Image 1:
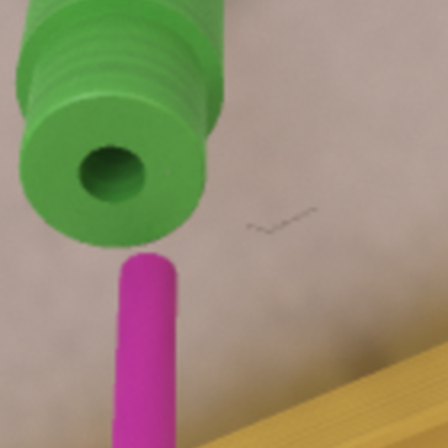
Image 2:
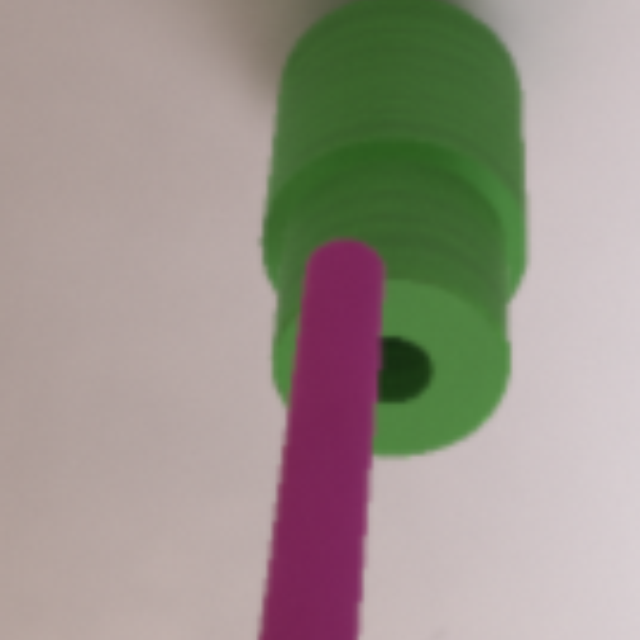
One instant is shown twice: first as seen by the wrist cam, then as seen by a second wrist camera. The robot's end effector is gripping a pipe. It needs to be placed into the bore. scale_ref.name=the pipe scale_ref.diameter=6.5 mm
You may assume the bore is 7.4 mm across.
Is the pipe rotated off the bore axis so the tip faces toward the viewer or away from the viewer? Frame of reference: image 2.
Away
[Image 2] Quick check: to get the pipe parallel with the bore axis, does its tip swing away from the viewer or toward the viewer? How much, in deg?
Toward, 4°
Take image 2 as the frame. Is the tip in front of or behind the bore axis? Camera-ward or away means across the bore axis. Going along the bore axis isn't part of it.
In front
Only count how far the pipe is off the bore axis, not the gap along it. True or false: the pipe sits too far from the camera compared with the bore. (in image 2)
False
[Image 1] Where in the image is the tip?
[148, 274]
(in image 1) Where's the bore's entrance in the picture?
[112, 174]
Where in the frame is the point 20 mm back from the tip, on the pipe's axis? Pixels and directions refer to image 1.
[144, 403]
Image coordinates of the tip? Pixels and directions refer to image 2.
[345, 272]
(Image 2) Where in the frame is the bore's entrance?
[390, 370]
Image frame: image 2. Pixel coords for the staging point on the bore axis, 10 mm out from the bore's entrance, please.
[387, 447]
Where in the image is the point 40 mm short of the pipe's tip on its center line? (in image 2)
[313, 592]
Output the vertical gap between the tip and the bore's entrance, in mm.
2 mm
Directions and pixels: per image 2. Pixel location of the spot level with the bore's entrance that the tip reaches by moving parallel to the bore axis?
[346, 257]
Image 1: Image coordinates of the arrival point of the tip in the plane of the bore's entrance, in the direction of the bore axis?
[148, 262]
